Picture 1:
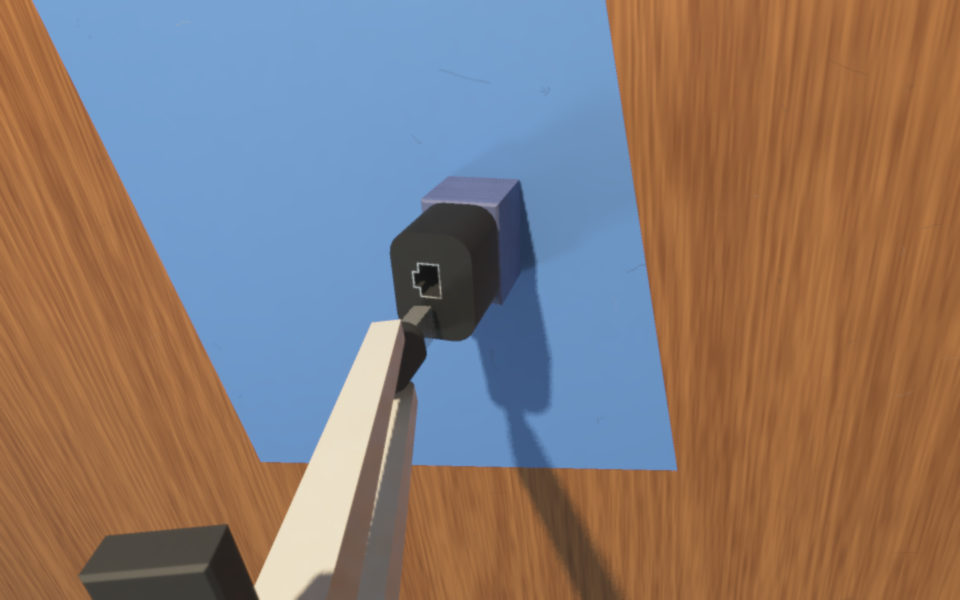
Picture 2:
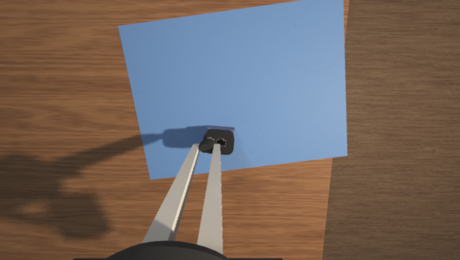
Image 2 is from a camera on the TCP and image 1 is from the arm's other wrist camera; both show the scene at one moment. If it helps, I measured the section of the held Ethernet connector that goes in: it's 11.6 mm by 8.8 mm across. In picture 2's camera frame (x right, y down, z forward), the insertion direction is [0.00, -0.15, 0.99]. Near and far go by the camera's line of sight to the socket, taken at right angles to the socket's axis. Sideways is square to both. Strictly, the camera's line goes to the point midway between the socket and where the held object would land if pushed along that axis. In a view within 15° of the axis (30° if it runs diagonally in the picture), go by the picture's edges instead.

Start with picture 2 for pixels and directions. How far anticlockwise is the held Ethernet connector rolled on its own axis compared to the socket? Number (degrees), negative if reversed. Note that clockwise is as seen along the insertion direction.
4.8

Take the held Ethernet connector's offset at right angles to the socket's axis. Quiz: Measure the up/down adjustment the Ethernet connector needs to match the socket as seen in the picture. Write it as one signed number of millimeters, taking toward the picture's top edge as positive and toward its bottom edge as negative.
-3.1 mm

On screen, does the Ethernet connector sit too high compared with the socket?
Yes
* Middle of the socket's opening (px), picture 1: (429, 280)
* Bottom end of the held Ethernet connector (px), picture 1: (425, 320)
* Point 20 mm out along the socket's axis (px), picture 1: (405, 308)
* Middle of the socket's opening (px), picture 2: (220, 143)
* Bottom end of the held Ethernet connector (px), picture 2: (209, 141)
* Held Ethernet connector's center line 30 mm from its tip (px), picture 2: (206, 146)
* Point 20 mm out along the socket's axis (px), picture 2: (220, 146)
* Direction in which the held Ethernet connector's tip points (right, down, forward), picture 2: [0.00, -0.15, 0.99]
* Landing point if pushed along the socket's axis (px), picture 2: (209, 140)
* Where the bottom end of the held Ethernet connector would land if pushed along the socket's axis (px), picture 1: (427, 317)
